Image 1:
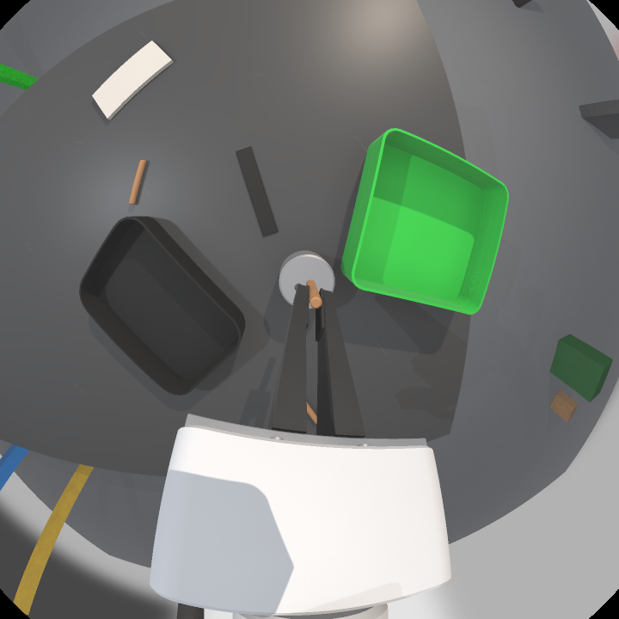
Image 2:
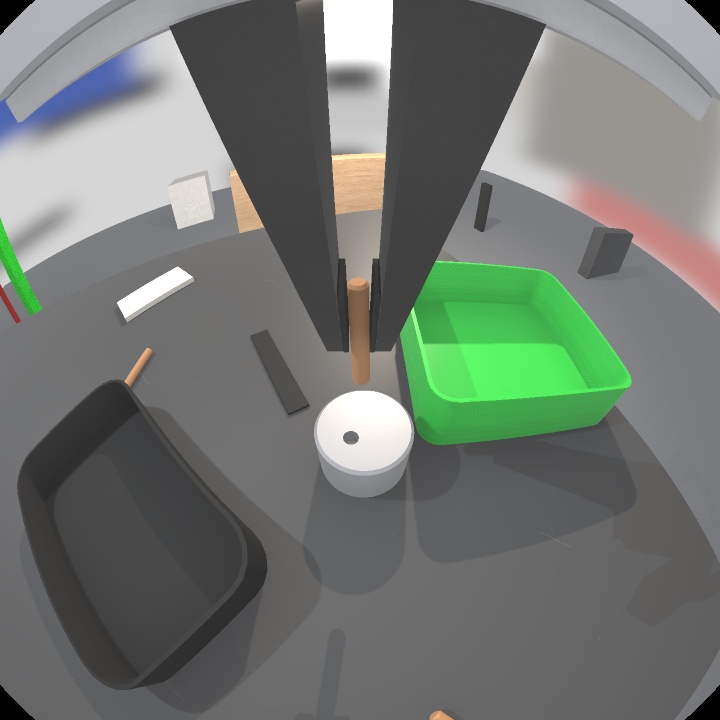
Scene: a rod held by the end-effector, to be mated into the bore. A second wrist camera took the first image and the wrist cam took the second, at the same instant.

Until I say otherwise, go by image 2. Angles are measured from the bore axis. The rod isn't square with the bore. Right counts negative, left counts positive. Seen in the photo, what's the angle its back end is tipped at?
2°

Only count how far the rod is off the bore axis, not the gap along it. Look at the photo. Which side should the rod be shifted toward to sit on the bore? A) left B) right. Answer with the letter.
A

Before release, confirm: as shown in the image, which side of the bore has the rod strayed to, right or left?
Right

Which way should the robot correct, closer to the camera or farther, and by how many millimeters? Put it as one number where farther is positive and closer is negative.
-11.7 mm

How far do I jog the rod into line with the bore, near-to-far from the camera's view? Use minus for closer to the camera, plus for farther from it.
-11.7 mm

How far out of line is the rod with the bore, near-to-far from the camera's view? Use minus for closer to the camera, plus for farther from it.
+11.7 mm
